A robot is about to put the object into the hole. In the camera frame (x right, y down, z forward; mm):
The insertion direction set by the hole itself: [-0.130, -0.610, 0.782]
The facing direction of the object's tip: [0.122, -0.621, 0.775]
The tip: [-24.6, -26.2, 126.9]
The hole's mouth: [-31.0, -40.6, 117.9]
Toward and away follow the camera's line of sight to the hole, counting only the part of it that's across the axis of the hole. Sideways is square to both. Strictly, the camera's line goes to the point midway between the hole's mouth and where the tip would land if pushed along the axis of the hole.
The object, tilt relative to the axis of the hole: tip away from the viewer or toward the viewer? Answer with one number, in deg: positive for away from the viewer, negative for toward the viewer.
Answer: -4
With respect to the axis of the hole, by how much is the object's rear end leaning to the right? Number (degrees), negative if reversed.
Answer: -14
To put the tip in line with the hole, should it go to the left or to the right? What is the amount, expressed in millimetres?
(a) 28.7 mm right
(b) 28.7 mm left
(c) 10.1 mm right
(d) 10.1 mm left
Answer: d
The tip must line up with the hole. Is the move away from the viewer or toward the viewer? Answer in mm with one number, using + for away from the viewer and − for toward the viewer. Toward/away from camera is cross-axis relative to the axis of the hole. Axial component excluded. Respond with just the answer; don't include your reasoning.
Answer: -14.9
